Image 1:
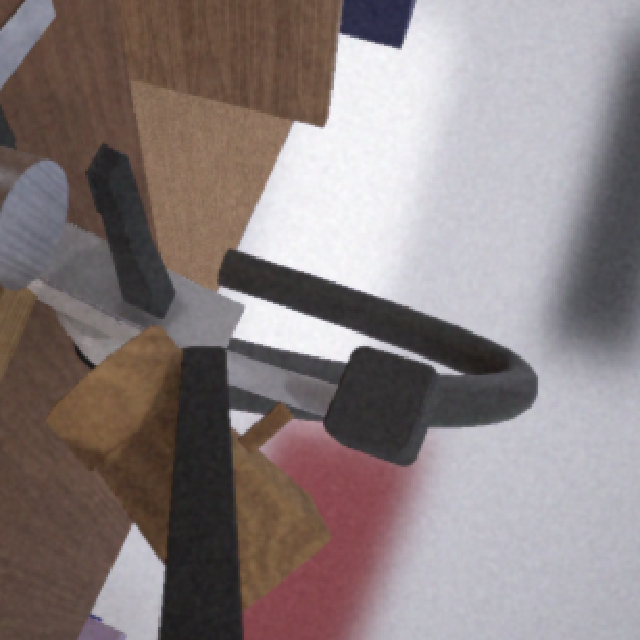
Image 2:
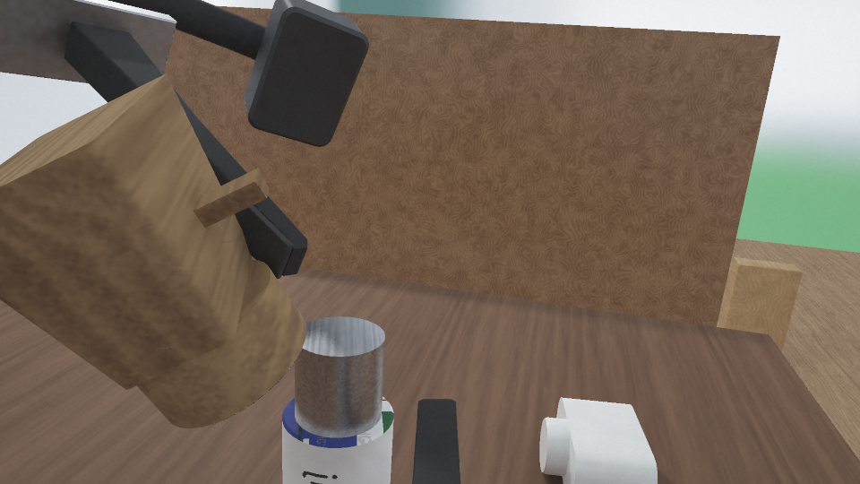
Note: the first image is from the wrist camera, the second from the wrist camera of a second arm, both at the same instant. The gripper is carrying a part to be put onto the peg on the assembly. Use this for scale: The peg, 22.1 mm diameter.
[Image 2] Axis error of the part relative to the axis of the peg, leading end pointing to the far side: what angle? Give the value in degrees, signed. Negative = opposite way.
8
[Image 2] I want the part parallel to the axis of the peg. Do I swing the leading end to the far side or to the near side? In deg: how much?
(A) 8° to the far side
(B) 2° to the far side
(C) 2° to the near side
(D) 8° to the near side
D
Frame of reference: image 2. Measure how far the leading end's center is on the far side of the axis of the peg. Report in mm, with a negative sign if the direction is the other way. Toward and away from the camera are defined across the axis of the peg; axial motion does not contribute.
-30
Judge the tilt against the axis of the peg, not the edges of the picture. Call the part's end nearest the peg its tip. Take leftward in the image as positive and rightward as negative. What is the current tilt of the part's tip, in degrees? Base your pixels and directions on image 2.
-29°
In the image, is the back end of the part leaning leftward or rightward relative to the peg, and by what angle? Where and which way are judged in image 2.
Leftward, 29°
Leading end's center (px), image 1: (102, 372)
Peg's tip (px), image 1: (33, 225)
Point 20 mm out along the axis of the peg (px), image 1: (143, 263)
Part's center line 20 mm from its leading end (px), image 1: (169, 449)
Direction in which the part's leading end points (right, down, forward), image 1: [-0.66, -0.72, 0.19]
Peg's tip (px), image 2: (340, 335)
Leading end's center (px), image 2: (237, 364)
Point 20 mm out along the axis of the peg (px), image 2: (342, 258)
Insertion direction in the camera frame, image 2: [-0.06, 0.95, 0.29]
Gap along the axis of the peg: 9 mm
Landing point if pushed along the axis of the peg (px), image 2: (238, 408)
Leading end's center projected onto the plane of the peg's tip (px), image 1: (62, 356)
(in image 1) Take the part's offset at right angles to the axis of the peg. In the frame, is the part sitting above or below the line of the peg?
Below
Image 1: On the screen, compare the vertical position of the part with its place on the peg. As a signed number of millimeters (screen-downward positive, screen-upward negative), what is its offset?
+20 mm
